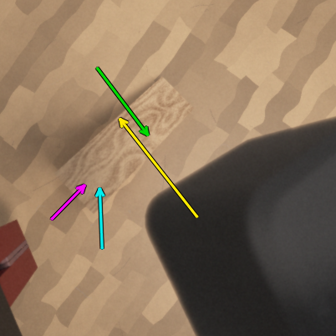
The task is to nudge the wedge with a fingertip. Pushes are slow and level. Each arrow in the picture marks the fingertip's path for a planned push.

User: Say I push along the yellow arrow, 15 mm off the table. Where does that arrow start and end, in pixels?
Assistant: From (196, 216) to (120, 119)

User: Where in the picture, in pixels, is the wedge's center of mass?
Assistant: (115, 153)

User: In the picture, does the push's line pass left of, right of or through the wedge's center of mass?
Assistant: Right of it

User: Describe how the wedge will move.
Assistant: It slides, and turns counterclockwise by about 50° (seen from above).
